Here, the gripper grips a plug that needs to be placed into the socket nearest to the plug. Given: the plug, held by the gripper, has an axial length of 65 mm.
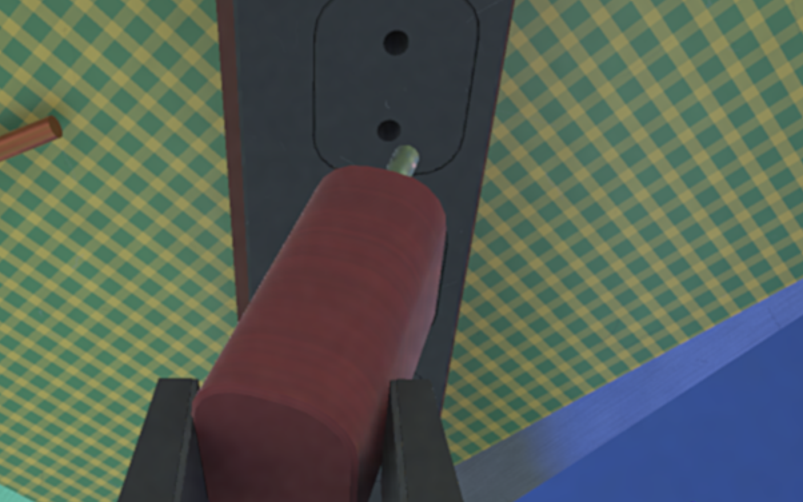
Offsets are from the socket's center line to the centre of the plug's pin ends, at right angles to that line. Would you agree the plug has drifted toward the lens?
No
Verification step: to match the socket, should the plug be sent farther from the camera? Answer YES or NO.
NO
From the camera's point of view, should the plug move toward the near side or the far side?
Toward the near side.
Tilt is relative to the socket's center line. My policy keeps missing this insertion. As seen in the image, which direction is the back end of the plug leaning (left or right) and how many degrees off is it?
Left, 19 degrees
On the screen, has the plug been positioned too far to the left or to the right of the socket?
It has been positioned too far to the left.
